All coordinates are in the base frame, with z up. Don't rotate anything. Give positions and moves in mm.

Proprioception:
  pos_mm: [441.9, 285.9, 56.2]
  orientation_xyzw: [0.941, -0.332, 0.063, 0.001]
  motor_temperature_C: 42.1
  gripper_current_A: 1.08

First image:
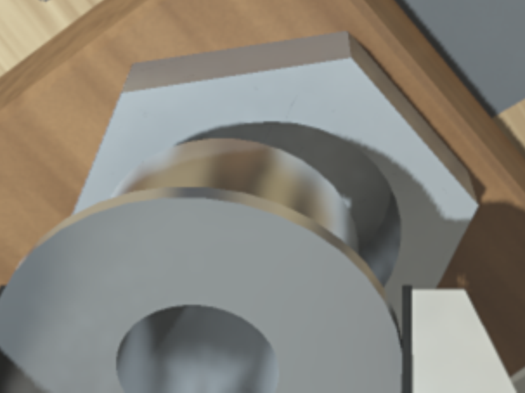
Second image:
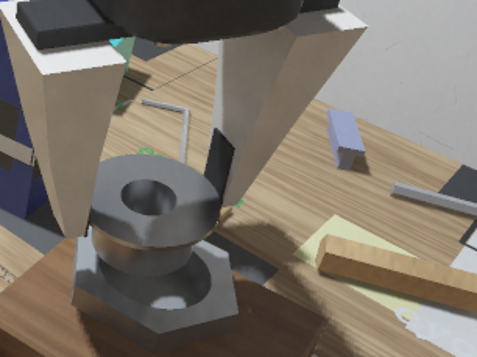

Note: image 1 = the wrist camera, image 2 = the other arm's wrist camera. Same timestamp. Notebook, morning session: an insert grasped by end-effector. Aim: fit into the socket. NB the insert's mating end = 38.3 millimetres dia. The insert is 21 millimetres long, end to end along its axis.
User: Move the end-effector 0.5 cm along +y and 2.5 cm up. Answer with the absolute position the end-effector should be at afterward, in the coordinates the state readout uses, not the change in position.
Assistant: [441.9, 290.9, 81.2]
